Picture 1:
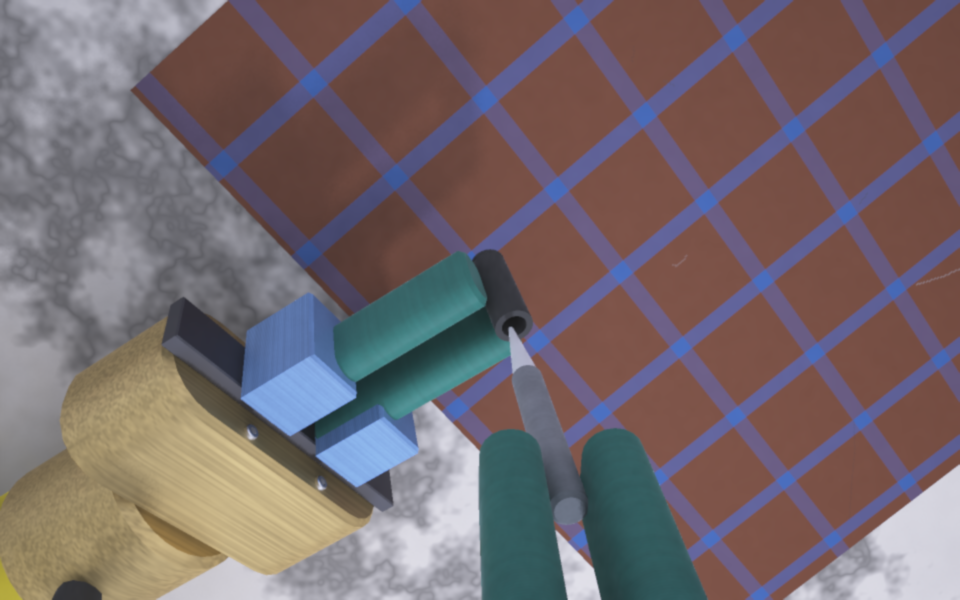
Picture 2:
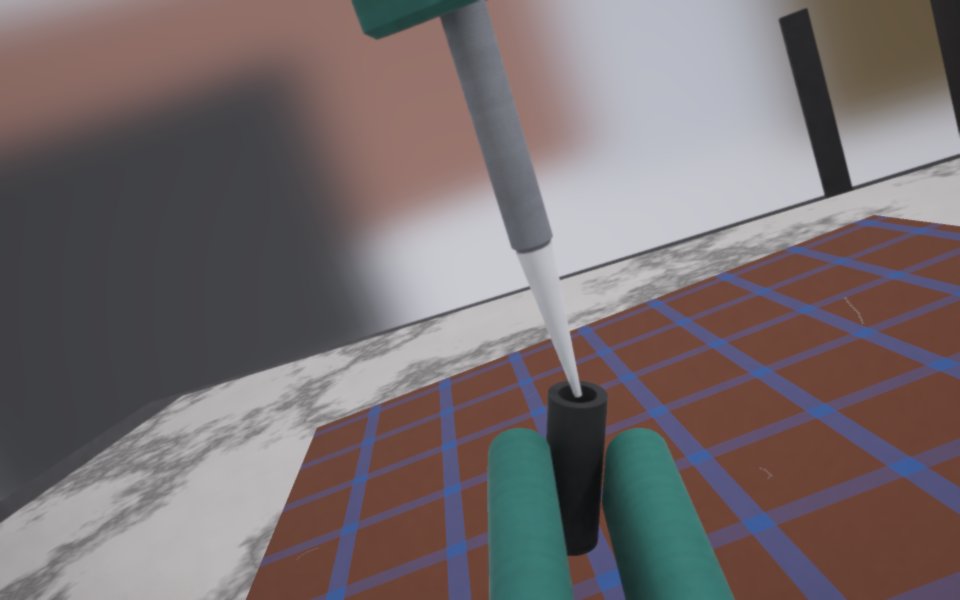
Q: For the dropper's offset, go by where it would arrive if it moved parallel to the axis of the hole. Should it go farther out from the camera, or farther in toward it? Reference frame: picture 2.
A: Farther out from the camera, 1 mm.
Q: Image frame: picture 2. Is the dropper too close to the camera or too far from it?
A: Too close
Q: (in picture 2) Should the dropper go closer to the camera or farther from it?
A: Farther
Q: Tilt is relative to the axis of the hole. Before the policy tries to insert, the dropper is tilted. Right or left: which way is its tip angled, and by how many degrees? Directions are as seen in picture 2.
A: Right, 18 degrees
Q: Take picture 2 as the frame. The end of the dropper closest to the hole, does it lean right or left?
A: It leans right.
